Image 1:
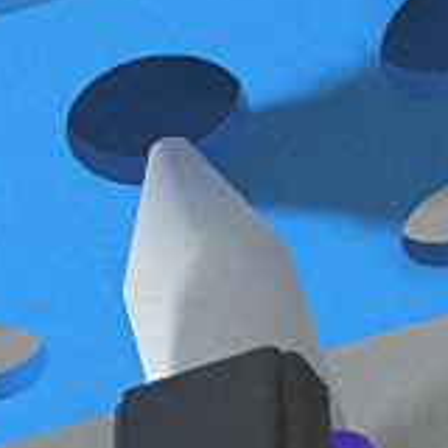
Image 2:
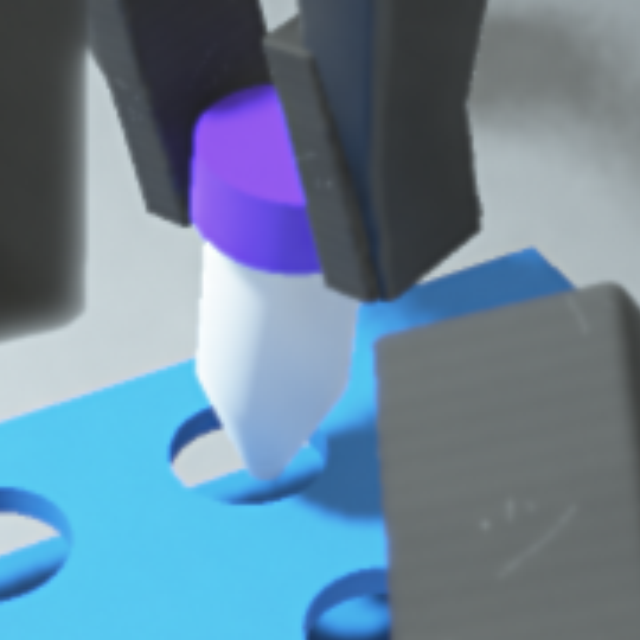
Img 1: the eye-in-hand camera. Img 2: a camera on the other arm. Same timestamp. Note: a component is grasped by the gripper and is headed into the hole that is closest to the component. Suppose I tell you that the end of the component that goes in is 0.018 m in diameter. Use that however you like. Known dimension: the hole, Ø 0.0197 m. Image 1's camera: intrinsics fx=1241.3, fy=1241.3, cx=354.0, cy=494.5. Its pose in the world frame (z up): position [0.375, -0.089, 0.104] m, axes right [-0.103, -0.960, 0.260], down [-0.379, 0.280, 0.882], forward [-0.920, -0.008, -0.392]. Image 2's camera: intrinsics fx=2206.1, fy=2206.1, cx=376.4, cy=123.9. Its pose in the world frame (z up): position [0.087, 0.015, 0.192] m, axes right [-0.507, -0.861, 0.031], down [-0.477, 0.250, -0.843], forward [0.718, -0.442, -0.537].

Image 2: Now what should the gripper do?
Tilt the component's back end 4° to the left and 4° further from the camera, pivoting on its leading end. Move the component 2.0 mm to the left and 3.4 mm further from the camera. Then guide it straight in.
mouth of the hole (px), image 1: (159, 124)
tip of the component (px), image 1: (170, 149)
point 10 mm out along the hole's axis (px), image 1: (178, 198)
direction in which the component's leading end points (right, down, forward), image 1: [-0.29, -0.91, 0.31]
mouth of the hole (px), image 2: (248, 450)
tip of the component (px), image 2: (264, 466)
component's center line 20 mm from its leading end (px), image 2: (276, 344)
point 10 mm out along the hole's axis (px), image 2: (248, 387)
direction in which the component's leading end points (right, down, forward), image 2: [-0.10, 0.80, 0.59]
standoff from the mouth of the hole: 0.4 mm
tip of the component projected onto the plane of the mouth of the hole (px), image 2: (264, 469)
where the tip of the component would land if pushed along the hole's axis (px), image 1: (169, 147)
